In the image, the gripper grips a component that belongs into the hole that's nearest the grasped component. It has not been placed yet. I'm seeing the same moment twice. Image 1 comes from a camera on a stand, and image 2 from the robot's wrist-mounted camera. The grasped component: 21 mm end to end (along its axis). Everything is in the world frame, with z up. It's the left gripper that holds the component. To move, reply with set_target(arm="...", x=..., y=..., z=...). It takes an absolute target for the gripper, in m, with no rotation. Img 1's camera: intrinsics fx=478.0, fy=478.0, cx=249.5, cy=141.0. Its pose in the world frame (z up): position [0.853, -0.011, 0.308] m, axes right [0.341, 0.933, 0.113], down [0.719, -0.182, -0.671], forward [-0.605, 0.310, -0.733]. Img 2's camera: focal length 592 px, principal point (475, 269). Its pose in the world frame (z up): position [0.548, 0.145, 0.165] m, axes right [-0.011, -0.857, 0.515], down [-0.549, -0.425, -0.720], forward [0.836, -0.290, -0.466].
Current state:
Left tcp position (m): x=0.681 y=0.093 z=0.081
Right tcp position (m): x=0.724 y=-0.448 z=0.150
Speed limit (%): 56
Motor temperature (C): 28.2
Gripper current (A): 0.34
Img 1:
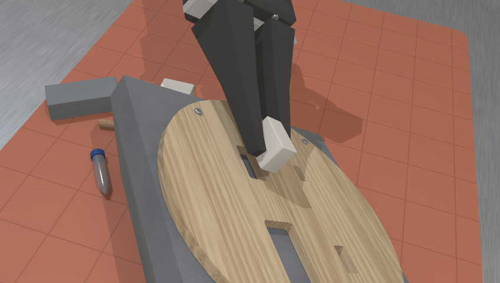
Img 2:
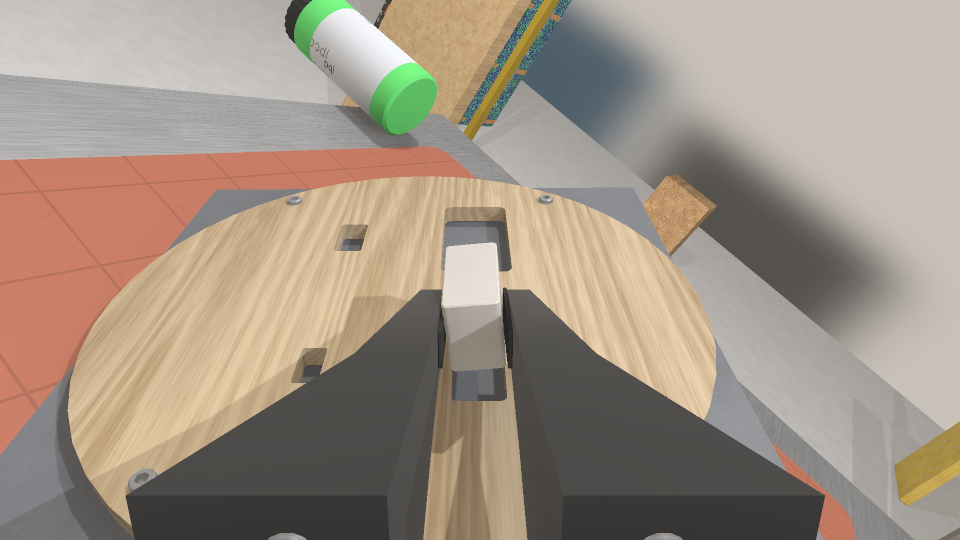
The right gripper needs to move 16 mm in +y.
set_target(arm="right", x=0.724, y=-0.432, z=0.150)
